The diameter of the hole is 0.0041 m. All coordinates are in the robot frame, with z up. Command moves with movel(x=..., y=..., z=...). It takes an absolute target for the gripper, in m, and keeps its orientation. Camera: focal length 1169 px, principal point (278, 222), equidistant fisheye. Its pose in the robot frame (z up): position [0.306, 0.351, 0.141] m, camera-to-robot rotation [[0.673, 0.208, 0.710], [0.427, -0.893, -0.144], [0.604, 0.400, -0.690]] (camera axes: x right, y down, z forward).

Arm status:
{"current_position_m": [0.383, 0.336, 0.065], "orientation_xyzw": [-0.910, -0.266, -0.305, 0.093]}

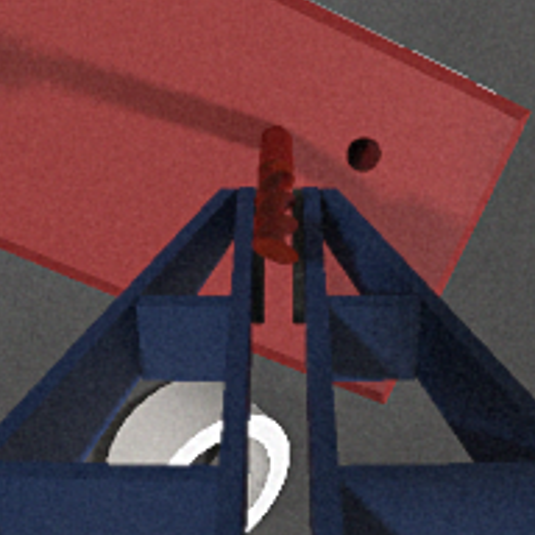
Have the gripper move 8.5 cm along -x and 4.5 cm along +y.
movel(x=0.298, y=0.381, z=0.065)

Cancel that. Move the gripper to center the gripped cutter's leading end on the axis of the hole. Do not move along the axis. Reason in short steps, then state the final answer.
Now at [0.383, 0.336, 0.065]
Move by [0.009, 0.003, 0.005]
x: 0.383 + 0.009 = 0.392
y: 0.336 + 0.003 = 0.339
z: 0.065 + 0.005 = 0.070
So: movel(x=0.392, y=0.339, z=0.070)
